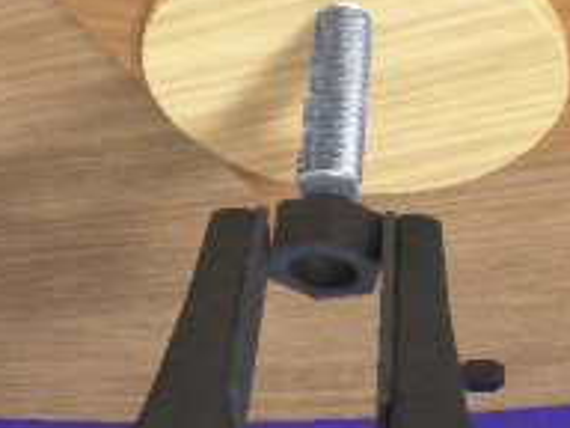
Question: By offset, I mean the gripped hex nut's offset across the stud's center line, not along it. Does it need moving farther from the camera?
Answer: No.
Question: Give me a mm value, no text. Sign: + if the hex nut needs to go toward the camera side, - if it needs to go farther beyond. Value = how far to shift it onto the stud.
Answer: 5
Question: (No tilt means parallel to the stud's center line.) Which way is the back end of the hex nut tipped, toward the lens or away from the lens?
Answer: Toward the lens
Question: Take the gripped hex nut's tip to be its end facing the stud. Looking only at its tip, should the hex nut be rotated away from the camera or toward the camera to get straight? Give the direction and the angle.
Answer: Toward the camera, 3°
